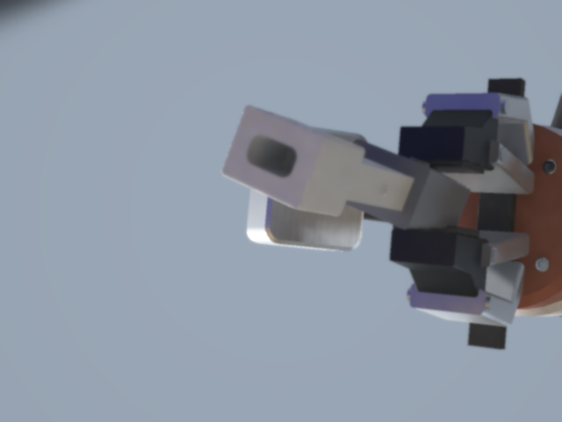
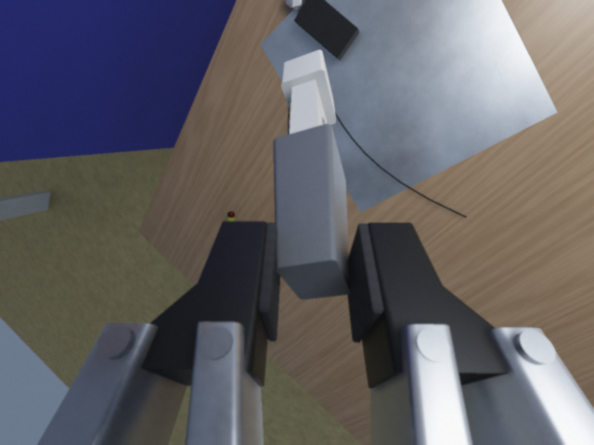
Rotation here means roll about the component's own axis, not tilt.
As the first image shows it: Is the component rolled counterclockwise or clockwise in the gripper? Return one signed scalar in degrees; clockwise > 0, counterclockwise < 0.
19
